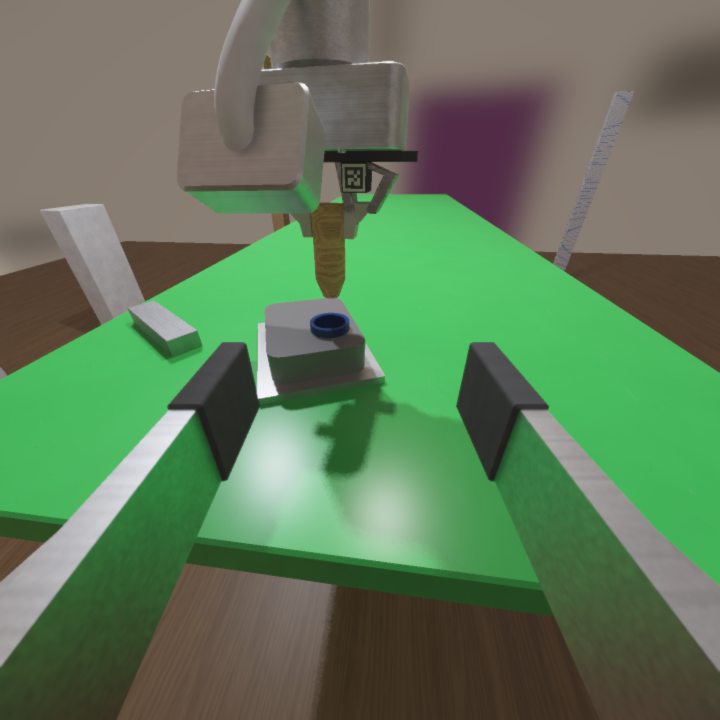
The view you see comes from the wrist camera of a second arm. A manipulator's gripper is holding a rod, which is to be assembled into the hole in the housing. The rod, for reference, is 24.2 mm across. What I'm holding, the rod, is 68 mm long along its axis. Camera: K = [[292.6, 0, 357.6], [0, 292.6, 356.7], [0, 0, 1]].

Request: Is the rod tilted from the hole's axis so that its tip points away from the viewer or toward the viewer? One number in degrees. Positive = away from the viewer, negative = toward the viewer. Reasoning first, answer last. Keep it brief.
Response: If it were straight, the rod would be seen about 69° from end-on
It's seen about 70° from end-on
Its tail end leans 70 - 69 = 1° away from the viewer, so its tip points toward the viewer
Final answer: -1

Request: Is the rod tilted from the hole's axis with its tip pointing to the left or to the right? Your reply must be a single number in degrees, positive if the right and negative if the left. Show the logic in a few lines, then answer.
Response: Tip at (331, 295)
50 mm back along its center line: (328, 230)
If it were straight, that would be at (327, 231)
The difference has a component of 1.1 px to the right
At about 1.36 px/mm, that's 1.1 / 1.36 = 0.8 mm
Its tail end leans asin(0.8 / 50) = 1° that way, so its tip points to the left
Final answer: -1

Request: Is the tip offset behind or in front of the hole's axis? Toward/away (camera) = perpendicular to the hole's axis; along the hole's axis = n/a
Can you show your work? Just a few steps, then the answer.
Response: Tip at (331, 295), hole at (329, 321)
Gap along the axis ≈ 19.7 mm
Pushed straight in, it lands at (332, 317)
Its miss has a component of 3.5 px away from the viewer
Scale that way ≈ 0.51 px/mm
Offset = 3.5 / 0.51 = 6.9 mm
Final answer: Behind
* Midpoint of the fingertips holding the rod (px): (329, 236)
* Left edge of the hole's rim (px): (313, 321)
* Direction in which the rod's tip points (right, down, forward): [-0.01, 0.85, 0.53]
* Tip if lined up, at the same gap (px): (328, 299)
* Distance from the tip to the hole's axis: 7.3 mm
